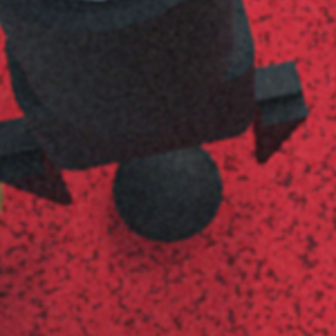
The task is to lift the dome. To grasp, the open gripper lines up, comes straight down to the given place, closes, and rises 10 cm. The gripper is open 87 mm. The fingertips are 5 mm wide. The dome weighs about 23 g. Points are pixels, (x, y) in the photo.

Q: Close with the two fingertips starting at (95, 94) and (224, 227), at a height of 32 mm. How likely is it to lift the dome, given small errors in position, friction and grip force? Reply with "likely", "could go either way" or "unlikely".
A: unlikely
